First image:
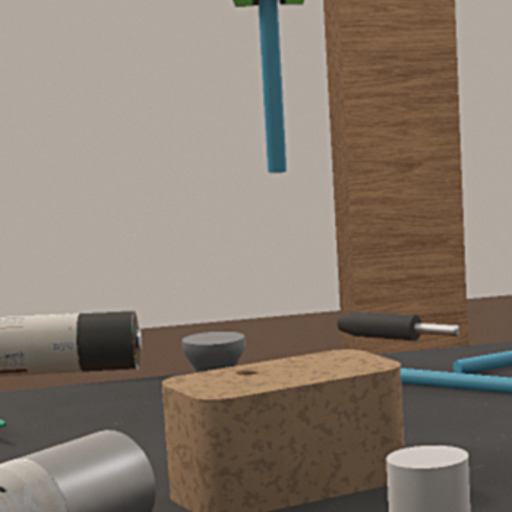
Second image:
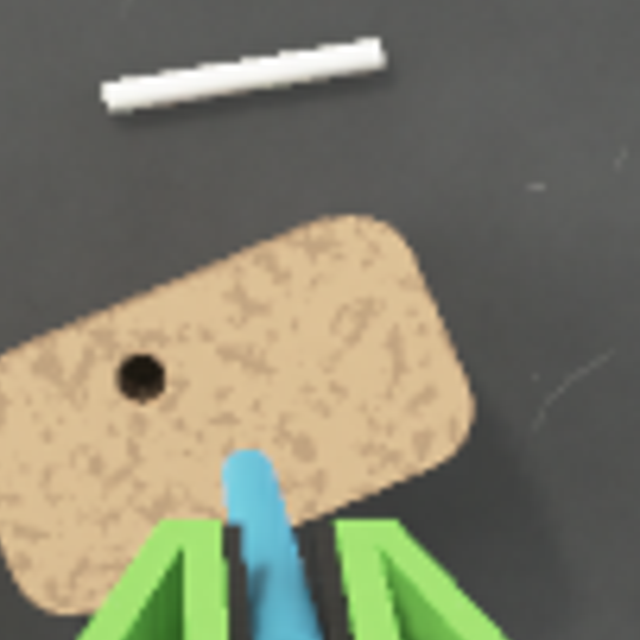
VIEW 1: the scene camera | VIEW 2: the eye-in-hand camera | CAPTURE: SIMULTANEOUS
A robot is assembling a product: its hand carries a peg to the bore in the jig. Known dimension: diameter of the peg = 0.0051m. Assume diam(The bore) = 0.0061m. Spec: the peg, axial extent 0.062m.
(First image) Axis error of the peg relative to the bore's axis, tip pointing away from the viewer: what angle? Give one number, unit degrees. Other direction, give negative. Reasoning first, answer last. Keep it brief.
If it were straight, the peg would be seen about 84° from end-on
It's seen about 79° from end-on
Its rear end leans 84 - 79 = 5° toward the viewer, so its tip points away from the viewer
Answer: 5

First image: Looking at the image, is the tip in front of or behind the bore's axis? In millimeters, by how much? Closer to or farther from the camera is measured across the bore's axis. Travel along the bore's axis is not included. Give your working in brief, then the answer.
Tip at [277, 171], bore at [248, 372]
Gap along the axis ≈ 54.2 mm
Pushed straight in, it lands at [289, 373]
Its miss has a component of 3.8 px toward the viewer
Scale that way ≈ 0.81 px/mm
Offset = 3.8 / 0.81 = 4.7 mm
Answer: in front, 4.7 mm

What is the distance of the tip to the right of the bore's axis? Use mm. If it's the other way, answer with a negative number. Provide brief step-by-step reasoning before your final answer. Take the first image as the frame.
Tip at [277, 171], bore at [248, 372]
Gap along the axis ≈ 54.2 mm
Pushed straight in, it lands at [289, 373]
Its miss has a component of 41.2 px to the right
Scale that way ≈ 3.76 px/mm
Offset = 41.2 / 3.76 = 11.0 mm
Answer: 11.0

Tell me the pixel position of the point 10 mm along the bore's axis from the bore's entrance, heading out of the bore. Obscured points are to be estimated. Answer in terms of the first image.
[245, 336]

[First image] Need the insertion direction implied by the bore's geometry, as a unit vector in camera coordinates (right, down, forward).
[0.03, 0.98, 0.21]

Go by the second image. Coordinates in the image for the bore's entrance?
[141, 379]

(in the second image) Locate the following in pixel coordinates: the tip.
[248, 475]

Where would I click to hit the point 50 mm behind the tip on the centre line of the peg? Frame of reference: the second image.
[280, 620]

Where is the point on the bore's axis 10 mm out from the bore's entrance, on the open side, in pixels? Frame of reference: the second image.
[141, 385]

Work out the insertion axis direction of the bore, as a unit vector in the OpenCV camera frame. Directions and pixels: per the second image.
[0.00, 0.07, 1.00]

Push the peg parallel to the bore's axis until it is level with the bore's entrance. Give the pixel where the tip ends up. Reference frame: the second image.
[228, 422]

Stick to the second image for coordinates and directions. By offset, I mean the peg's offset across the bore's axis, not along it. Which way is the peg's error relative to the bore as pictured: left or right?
Right

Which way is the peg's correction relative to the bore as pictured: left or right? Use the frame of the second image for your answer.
Left
